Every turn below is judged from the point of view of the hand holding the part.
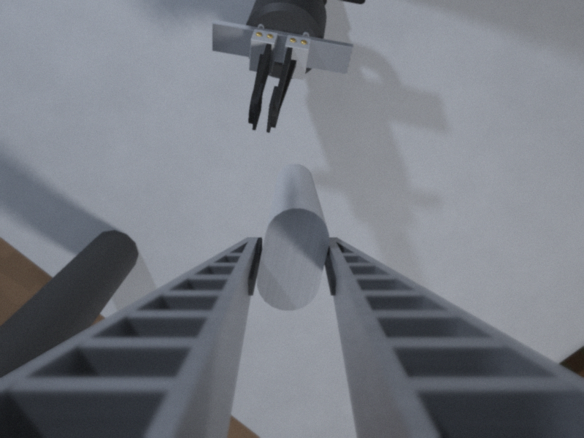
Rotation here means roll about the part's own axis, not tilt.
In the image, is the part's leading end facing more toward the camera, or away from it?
Away
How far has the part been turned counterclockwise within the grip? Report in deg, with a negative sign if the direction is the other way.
-11
